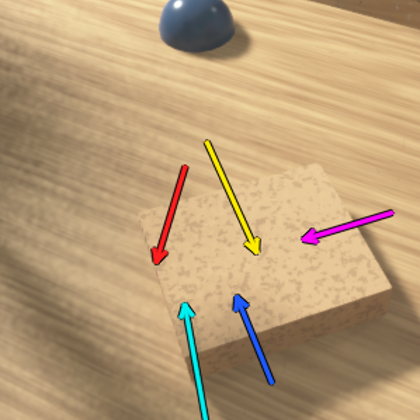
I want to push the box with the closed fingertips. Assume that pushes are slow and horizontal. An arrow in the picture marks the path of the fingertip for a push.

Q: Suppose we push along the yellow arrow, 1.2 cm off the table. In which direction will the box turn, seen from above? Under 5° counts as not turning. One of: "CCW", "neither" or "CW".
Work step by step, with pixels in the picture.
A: The push goes from (207, 142) to (256, 251).
In the picture, it goes mostly down.
The center of mass is at (260, 263).
The push's line passes through the center of mass.
Pushing down, through the center of mass, slides it with almost no turn.
Answer: neither
